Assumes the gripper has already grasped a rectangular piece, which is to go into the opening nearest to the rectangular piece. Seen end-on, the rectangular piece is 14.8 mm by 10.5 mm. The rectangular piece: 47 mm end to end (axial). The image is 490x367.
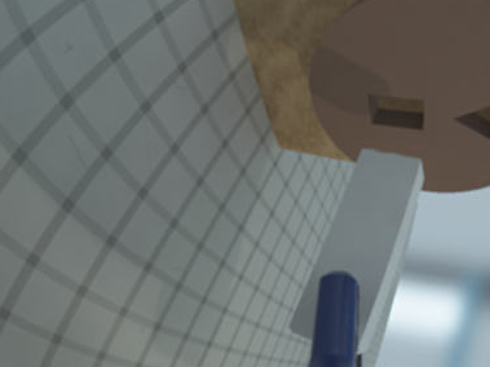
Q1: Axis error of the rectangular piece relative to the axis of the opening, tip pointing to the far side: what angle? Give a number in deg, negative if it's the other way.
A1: -15
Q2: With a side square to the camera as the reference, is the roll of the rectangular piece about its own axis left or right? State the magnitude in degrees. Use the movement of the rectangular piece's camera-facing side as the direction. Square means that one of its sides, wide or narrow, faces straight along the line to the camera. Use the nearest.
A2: 16° left
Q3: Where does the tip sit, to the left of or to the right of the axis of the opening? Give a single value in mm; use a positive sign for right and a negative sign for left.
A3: +3.6
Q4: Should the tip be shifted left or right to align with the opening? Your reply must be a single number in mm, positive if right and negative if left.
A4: -3.6
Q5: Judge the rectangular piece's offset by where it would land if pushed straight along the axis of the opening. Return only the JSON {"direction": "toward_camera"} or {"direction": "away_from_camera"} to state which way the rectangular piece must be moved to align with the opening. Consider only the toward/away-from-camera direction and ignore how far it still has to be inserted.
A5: {"direction": "toward_camera"}
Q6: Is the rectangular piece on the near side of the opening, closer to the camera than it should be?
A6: No
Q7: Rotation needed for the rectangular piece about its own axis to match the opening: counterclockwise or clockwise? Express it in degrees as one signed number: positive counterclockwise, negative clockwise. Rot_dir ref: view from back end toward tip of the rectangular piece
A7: -2
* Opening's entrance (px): (396, 112)
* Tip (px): (394, 161)
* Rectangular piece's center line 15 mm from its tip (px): (376, 215)
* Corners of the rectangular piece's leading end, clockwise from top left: (367, 148), (418, 157), (421, 173), (374, 164)
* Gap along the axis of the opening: 12.8 mm
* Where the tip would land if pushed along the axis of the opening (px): (405, 127)
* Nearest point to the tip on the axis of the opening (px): (384, 146)
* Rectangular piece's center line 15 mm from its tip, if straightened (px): (379, 209)
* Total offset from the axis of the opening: 5.7 mm
